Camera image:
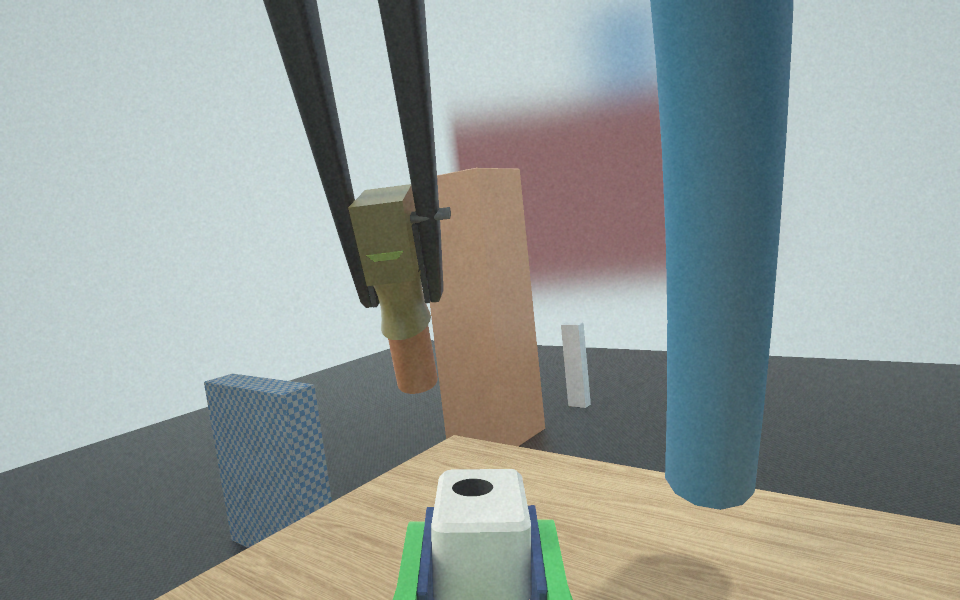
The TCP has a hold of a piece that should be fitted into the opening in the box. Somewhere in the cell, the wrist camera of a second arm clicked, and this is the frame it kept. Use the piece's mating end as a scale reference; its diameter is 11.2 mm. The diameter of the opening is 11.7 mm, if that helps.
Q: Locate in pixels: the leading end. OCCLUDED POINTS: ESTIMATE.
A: [418, 383]
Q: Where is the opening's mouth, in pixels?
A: [472, 487]
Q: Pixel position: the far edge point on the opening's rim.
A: [471, 478]
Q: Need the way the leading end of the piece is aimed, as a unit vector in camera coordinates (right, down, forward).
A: [0.12, 0.92, 0.37]
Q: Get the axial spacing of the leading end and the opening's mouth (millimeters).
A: 29.5 mm
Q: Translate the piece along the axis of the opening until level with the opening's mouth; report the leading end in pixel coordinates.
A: [420, 485]
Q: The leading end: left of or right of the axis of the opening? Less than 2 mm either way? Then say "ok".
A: left
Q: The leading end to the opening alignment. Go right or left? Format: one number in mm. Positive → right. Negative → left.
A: 14.6
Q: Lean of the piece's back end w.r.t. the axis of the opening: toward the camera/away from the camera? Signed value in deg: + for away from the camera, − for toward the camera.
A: -15
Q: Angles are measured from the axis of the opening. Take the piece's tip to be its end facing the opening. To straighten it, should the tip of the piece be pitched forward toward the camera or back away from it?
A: The tip should be pitched forward toward the camera.
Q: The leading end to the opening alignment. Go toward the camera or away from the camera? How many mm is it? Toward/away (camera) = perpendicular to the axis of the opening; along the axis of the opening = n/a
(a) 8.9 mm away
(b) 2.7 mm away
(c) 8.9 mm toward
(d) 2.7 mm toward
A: d
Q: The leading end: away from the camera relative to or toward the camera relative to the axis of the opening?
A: away
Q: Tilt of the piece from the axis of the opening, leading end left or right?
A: right
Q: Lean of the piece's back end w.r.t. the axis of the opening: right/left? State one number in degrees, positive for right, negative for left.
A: -7
